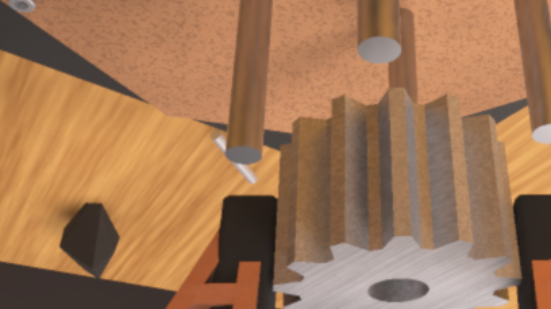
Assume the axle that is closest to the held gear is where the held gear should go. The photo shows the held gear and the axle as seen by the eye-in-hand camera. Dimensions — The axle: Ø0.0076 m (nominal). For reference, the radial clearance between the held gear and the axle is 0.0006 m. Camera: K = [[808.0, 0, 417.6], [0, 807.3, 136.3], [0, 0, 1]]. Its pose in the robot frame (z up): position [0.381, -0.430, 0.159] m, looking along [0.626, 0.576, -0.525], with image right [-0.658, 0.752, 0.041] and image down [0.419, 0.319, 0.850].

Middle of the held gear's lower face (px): (393, 154)
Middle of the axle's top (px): (379, 50)
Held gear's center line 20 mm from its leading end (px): (397, 273)
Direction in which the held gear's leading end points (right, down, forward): [-0.05, -0.84, 0.54]
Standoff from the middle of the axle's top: 22 mm
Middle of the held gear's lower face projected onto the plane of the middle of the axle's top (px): (389, 42)
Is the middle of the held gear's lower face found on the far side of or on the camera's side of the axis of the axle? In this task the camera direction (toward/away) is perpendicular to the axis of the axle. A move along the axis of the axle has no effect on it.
Camera's side
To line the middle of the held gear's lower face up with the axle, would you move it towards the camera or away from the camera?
Away
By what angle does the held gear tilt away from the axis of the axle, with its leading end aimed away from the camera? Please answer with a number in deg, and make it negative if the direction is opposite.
1
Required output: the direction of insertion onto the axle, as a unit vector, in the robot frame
[0.00, 0.00, -1.00]
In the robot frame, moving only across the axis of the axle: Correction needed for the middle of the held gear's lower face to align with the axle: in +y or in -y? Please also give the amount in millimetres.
0 mm
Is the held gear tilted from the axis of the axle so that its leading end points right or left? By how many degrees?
0°
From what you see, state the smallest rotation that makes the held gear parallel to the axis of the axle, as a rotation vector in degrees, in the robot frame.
[0, 1, 0]
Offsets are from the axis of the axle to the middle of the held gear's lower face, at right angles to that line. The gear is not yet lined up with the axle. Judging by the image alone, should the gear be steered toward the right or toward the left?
Toward the left
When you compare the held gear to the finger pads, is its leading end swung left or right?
Left
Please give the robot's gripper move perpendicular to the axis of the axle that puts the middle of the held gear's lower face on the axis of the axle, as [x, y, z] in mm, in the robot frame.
[2.8, 0.0, 0.0]
